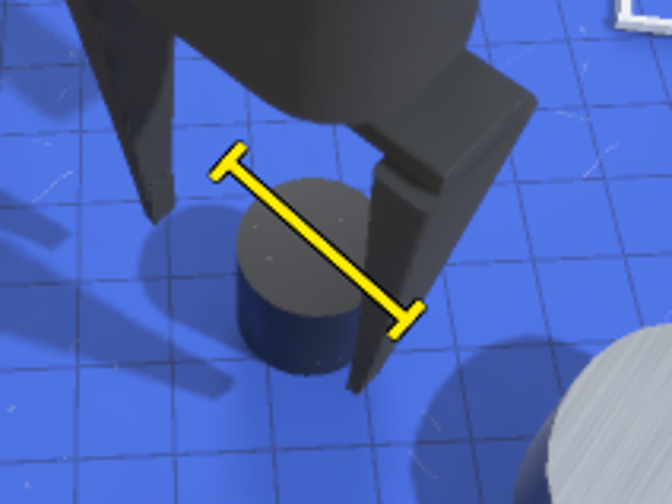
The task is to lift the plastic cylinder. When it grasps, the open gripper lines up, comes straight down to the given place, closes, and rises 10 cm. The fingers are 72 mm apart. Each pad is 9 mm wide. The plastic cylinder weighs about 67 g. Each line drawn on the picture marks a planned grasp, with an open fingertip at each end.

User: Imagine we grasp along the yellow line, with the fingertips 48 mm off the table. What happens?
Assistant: The fingers miss it, and close on air.
